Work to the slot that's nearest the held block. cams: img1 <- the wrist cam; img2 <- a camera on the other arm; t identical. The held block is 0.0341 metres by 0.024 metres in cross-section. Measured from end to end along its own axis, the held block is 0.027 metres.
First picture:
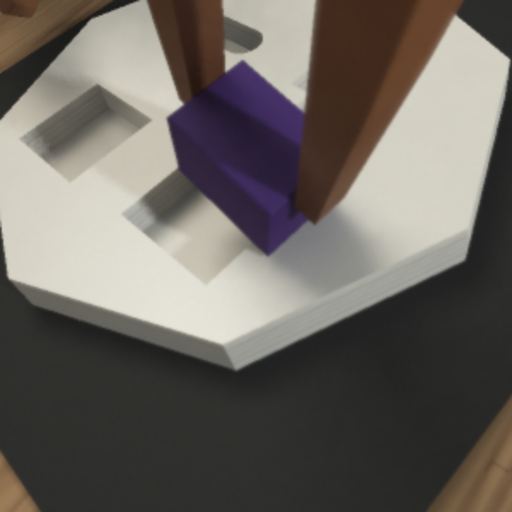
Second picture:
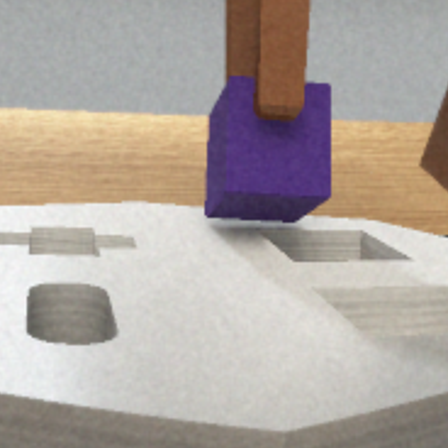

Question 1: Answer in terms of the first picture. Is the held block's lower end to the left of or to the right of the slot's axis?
Right
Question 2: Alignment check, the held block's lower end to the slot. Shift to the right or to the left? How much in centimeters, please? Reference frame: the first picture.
Left, 1.71 cm
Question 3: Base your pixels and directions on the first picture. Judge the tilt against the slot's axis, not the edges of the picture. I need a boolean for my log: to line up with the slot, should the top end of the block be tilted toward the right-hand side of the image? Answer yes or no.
no
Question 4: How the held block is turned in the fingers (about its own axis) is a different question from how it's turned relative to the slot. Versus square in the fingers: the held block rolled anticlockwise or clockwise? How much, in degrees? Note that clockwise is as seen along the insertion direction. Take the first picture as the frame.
0°
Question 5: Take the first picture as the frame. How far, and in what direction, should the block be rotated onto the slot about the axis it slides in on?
2 degrees counterclockwise
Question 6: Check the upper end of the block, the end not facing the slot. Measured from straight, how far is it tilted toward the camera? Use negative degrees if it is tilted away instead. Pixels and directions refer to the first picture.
18°
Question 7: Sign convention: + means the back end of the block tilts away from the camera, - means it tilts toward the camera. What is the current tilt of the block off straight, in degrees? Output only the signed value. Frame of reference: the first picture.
-18
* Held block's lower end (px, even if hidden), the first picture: [255, 184]
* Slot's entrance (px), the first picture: [198, 214]
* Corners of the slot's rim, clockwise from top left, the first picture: [120, 214], [192, 155], [281, 215], [206, 285]
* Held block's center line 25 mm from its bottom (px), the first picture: [255, 137]
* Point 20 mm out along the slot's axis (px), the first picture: [177, 166]
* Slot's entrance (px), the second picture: [330, 244]
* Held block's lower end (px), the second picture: [263, 209]
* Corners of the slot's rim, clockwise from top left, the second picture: [255, 229], [361, 230], [415, 260], [293, 261]
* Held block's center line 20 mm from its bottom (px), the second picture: [265, 128]
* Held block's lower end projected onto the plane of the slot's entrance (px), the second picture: [262, 235]
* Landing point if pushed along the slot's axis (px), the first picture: [260, 199]
